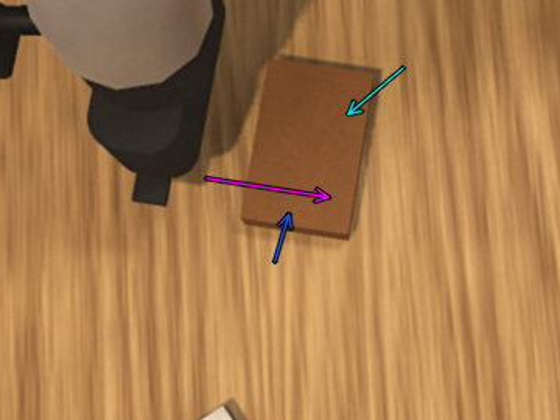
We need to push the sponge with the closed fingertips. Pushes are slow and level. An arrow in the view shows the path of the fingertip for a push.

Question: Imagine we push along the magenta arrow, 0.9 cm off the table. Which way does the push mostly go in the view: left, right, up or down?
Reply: right

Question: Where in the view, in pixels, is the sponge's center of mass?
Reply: (308, 149)

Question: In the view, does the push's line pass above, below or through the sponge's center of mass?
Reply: Below it

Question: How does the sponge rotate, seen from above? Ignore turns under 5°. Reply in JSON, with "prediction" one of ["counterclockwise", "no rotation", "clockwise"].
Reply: {"prediction": "counterclockwise"}
